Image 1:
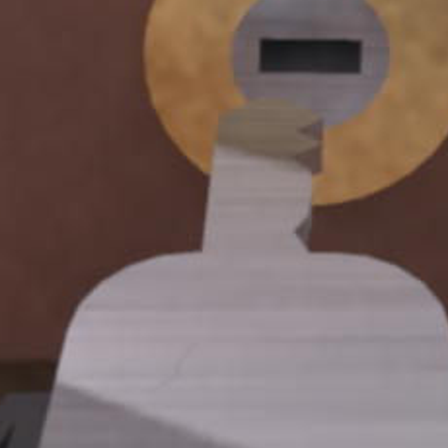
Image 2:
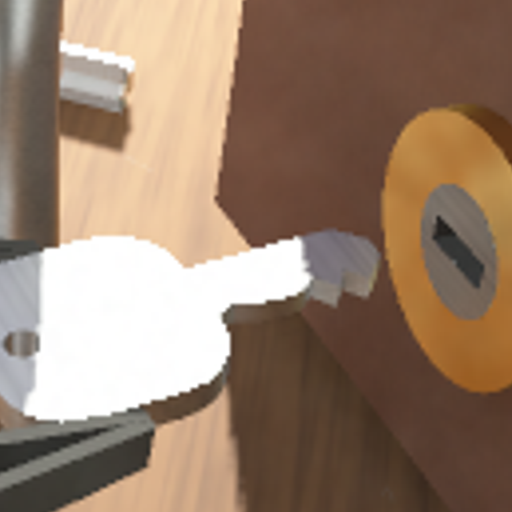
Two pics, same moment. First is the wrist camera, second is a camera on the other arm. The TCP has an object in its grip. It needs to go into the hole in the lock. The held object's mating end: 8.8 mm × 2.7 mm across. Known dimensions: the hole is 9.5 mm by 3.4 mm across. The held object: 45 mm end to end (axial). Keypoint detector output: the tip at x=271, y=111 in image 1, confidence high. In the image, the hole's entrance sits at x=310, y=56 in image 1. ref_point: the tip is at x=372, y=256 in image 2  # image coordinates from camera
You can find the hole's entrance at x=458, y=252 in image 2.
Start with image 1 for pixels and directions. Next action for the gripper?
Tilt the object's rear end 4° toward the viewer, pivoting on its tip. Move the object 3 mm to the right and 1 mm toward the viewer. Then guide it straight in.
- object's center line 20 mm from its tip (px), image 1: x=264, y=268
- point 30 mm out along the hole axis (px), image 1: x=312, y=248
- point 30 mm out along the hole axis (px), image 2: x=211, y=308
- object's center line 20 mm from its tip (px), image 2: x=205, y=304
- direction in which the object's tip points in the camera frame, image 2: [0.94, -0.26, 0.23]
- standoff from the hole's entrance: 9 mm
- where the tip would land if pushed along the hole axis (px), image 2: x=440, y=241
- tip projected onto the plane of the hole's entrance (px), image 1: x=274, y=65

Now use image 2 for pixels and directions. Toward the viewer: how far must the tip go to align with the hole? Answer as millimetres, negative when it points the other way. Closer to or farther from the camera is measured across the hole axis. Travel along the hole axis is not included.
3
